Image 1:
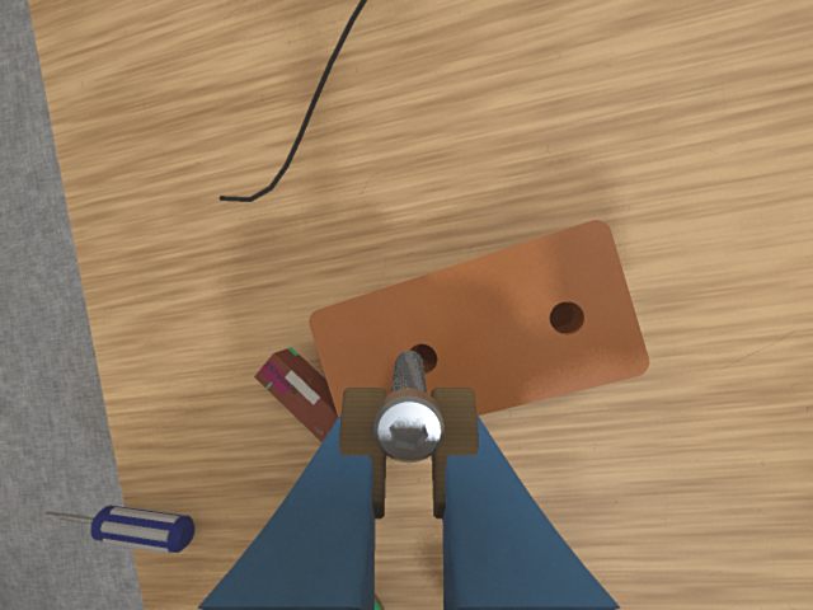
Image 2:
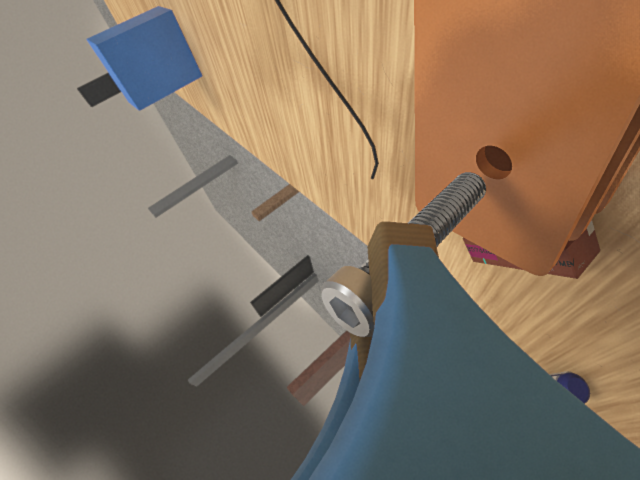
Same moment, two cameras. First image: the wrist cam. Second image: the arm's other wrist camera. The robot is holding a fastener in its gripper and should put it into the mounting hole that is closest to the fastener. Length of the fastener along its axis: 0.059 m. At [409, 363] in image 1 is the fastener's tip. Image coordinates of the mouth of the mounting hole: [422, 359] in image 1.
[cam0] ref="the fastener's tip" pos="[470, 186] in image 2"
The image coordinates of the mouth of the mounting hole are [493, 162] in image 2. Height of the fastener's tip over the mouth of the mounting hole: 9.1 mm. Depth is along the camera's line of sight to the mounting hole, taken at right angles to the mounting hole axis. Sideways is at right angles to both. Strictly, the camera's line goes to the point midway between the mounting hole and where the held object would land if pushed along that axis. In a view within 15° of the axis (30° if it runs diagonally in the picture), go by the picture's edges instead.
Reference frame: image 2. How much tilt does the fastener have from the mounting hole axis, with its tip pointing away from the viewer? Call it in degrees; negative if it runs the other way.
12
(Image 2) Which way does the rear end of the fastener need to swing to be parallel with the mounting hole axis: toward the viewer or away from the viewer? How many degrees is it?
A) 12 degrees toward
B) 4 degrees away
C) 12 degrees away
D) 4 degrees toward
C
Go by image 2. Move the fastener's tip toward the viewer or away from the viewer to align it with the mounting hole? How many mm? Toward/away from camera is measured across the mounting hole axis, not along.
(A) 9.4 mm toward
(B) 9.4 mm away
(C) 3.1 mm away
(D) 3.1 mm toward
D
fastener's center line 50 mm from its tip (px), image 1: [409, 417]
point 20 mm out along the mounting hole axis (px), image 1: [412, 369]
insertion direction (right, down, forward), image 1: [0.19, -0.08, 0.98]
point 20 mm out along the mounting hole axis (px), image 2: [451, 200]
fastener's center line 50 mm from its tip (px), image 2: [368, 288]
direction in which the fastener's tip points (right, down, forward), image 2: [0.68, -0.56, 0.48]
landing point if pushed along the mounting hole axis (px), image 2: [488, 169]
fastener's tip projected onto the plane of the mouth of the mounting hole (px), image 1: [413, 358]
